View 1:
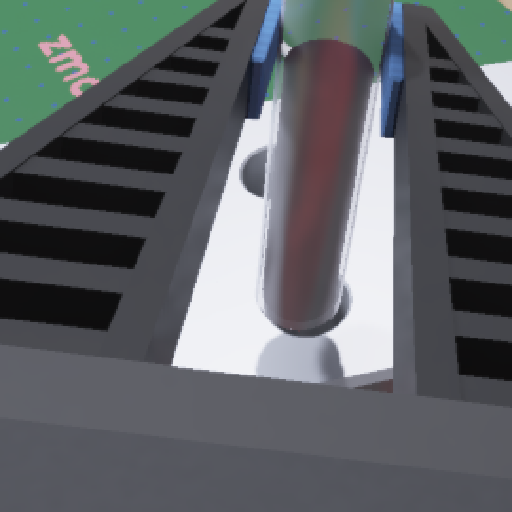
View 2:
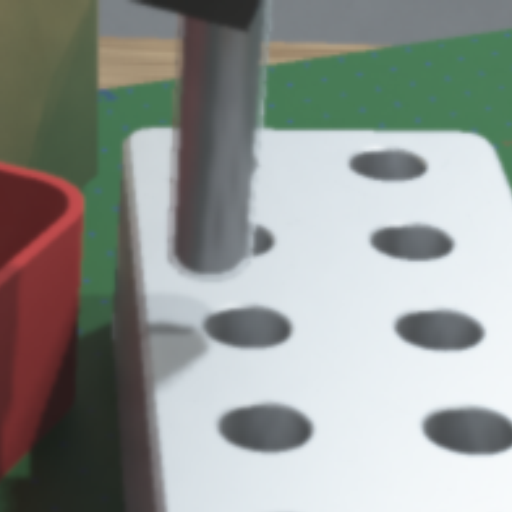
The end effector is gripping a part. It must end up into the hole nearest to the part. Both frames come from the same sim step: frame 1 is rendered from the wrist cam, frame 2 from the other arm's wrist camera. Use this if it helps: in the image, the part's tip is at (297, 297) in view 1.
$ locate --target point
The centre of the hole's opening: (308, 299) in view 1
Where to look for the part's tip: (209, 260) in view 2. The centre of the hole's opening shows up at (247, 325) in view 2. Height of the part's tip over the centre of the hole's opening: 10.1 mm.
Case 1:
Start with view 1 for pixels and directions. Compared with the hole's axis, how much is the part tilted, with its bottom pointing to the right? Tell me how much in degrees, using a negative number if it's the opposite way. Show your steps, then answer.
Bottom at (297, 297)
50 mm back along its center line: (331, 50)
If it were straight, that would be at (277, 46)
The difference has a component of 53.2 px to the right
At about 8.14 px/mm, that's 53.2 / 8.14 = 6.5 mm
Its top leans asin(6.5 / 50) = 7° that way, so its bottom points to the left
=> -7
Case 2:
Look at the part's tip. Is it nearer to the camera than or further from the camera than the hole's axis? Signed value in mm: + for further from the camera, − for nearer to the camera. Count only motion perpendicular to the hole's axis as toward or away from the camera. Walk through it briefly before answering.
View 1: bottom at (297, 297), hole at (308, 299)
View 2: bottom at (209, 260), hole at (247, 325)
Let g be the gap along the axis, d the offset away from view 1's camera, and s the offset to the right in view 1
s ≈ -1.6 mm
In view 1 it looks 0.5 mm out along the axis: 0.6 g + 0.8 d + 0.01 s = 0.5
In view 2 it looks 9.6 mm out along the axis: 0.88 g + 0.01 d - 0.48 s = 9.6
Solving: g = 10.1 mm, d = -6.9 mm
=> -6.9
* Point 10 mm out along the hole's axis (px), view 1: (305, 261)
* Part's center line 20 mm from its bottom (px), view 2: (216, 147)
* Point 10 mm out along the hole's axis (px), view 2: (253, 268)
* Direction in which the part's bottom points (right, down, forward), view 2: [0.04, 0.68, 0.73]
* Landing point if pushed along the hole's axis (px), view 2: (203, 318)
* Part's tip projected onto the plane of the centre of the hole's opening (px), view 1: (301, 336)
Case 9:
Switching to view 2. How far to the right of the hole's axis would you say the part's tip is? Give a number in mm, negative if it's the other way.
-7.0
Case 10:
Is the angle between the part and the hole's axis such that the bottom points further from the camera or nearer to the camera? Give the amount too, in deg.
Further, 8°
